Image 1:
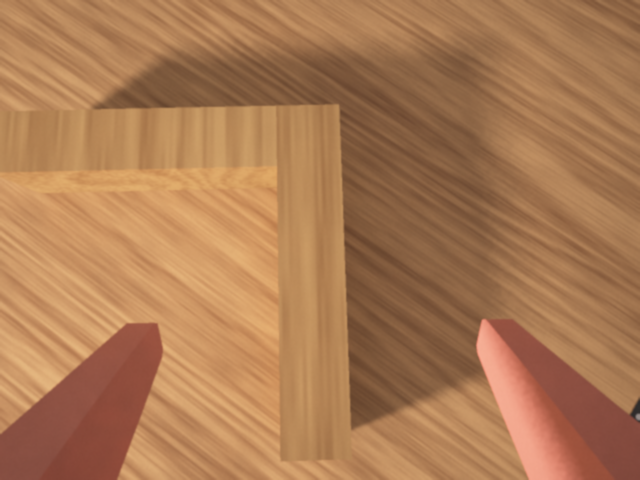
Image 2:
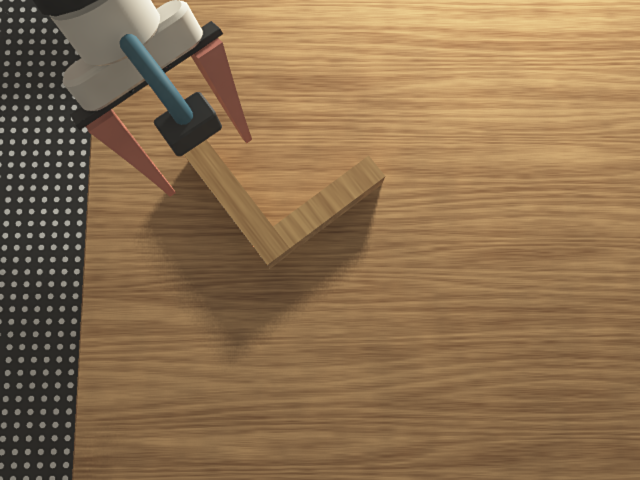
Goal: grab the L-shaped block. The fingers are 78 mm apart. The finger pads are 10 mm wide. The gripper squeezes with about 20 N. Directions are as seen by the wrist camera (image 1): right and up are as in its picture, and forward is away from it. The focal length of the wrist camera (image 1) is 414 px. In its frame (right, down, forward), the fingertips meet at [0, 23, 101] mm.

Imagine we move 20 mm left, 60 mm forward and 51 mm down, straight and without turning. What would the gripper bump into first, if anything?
Nothing

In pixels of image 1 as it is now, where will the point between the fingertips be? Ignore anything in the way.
[270, 431]
